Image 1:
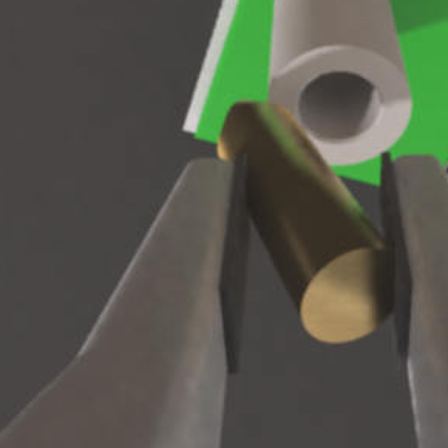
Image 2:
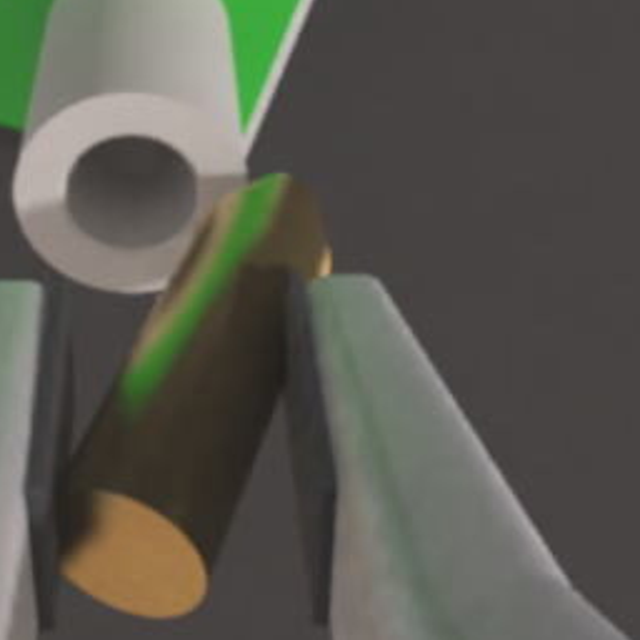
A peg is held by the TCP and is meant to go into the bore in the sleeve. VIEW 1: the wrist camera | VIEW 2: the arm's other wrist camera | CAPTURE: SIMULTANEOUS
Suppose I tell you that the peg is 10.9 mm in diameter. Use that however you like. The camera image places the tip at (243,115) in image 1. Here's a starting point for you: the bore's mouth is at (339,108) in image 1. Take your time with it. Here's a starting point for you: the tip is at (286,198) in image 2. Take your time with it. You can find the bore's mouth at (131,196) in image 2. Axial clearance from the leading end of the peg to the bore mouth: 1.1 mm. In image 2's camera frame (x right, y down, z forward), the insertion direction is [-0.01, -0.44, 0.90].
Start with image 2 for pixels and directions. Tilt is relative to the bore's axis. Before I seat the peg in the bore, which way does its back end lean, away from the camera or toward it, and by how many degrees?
Away from the camera, by 4 degrees.

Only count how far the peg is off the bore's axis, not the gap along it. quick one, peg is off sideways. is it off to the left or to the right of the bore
to the right

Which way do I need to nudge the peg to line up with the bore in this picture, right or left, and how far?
Left, 13 mm

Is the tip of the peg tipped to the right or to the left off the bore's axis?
Right
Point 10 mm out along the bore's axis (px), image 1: (342,153)
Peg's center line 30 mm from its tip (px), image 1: (328,252)
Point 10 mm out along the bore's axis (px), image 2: (128,266)
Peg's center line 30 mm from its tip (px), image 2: (160,471)
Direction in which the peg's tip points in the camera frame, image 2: [0.35, -0.49, 0.80]
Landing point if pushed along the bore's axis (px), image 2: (285,191)
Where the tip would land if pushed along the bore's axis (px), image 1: (244,111)

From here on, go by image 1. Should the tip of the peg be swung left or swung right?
It should be swung right.

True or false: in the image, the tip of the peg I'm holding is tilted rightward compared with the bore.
False

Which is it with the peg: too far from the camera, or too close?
Too far from the camera, 1 mm.

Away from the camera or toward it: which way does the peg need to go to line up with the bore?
toward
